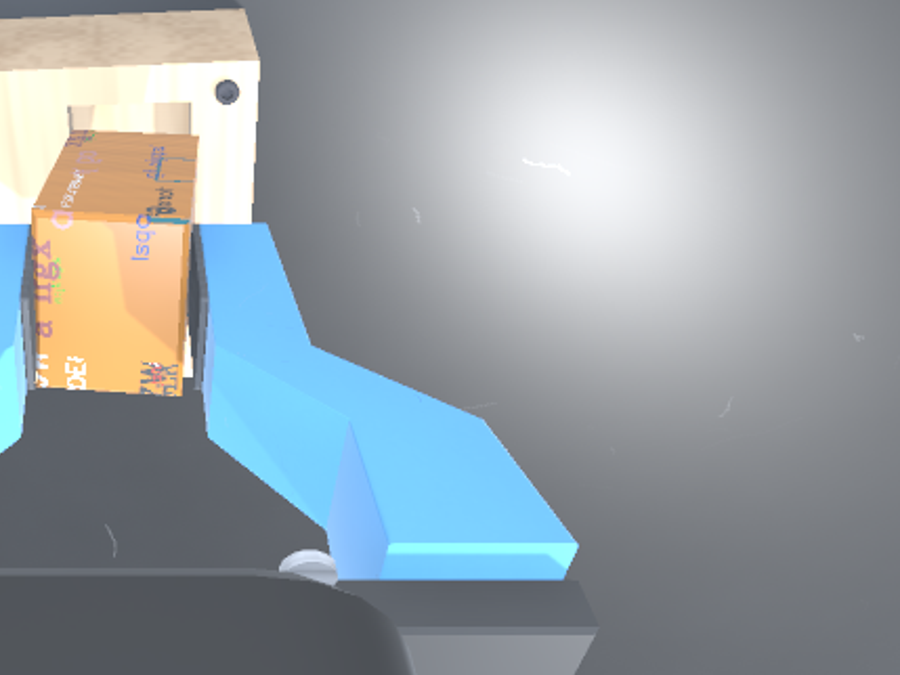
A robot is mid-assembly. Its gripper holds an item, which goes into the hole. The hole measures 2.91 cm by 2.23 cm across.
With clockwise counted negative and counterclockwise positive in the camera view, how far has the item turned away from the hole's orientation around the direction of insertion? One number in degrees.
-3°
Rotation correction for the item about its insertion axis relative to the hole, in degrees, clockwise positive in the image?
-3
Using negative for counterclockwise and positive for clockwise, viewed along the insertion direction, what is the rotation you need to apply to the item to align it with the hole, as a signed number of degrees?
-3°
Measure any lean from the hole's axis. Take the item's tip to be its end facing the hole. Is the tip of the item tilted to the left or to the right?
The tip is tilted to the right.
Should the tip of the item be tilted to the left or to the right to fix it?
The tip should be tilted to the left.
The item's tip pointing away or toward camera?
away
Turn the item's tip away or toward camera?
toward
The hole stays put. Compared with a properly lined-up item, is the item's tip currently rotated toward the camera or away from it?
The tip is rotated 11° away from the camera.
